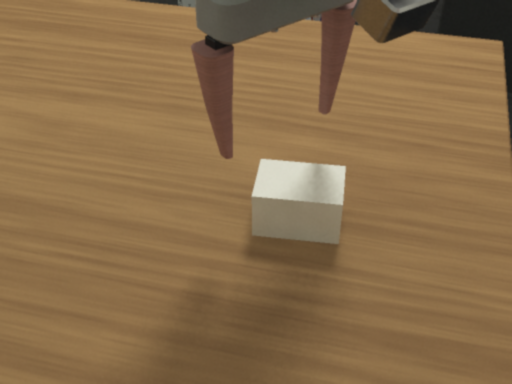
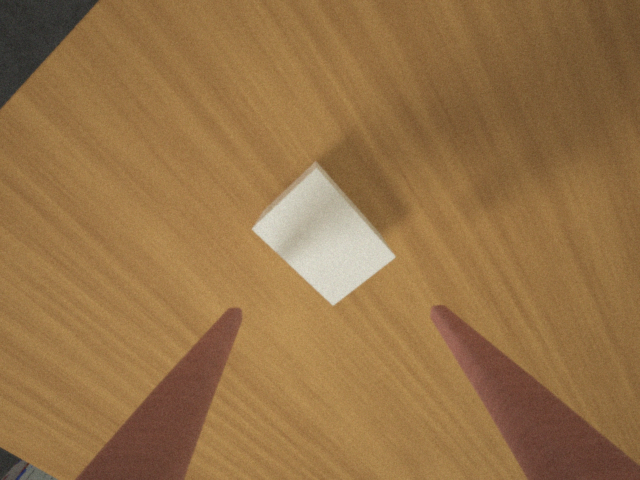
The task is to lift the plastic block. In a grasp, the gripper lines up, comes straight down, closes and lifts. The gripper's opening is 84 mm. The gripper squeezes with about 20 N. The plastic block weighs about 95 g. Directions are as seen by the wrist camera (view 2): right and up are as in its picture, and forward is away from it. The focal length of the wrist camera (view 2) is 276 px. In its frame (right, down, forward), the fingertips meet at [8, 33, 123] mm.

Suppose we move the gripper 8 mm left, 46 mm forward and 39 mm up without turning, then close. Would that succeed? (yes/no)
yes

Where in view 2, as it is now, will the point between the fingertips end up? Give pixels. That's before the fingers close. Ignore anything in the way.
[319, 229]

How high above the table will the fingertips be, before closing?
12 mm

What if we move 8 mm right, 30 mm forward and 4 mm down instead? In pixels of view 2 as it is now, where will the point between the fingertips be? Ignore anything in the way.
[347, 305]

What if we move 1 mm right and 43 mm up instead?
[339, 216]

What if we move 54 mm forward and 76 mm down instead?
[331, 409]

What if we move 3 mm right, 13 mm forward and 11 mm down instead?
[342, 327]
